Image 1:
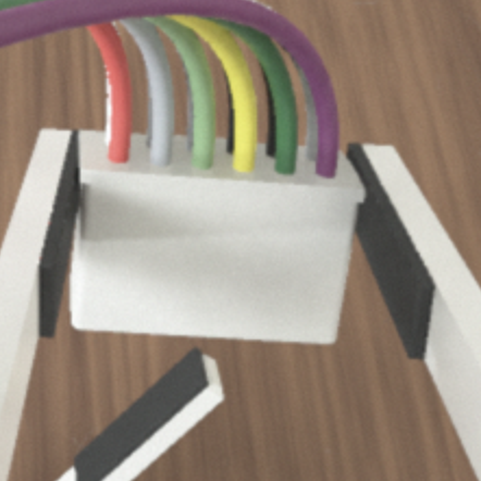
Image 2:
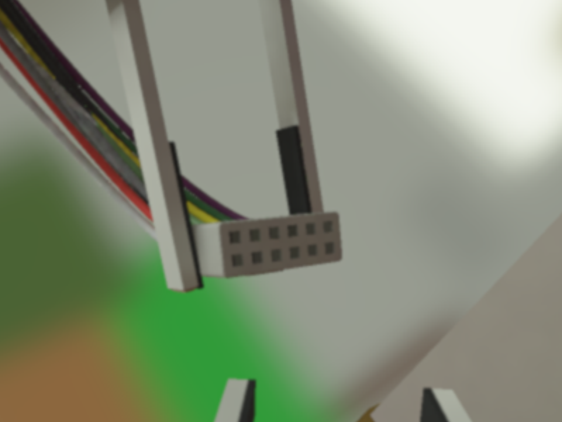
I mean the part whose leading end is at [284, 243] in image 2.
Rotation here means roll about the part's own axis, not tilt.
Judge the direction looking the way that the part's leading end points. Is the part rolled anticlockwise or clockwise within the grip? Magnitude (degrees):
anticlockwise, 6°
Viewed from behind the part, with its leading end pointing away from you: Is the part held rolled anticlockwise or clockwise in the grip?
anticlockwise
